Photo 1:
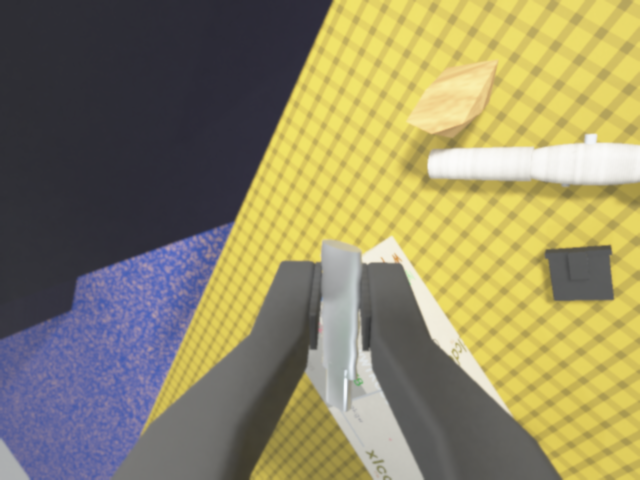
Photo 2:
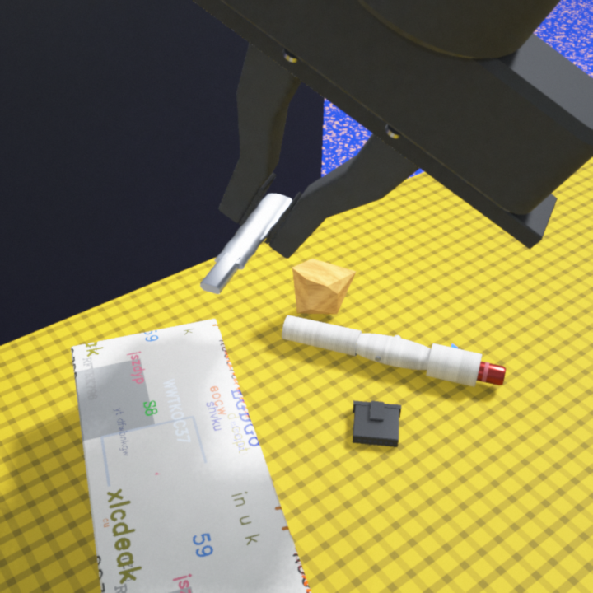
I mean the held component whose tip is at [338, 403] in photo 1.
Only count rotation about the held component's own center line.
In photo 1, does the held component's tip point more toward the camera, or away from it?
away
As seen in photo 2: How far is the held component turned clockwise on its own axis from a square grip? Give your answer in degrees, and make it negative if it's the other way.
-32
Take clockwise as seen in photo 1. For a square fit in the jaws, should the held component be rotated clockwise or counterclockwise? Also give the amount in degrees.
32° counterclockwise
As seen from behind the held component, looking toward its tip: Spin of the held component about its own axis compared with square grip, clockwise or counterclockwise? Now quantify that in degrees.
32° clockwise
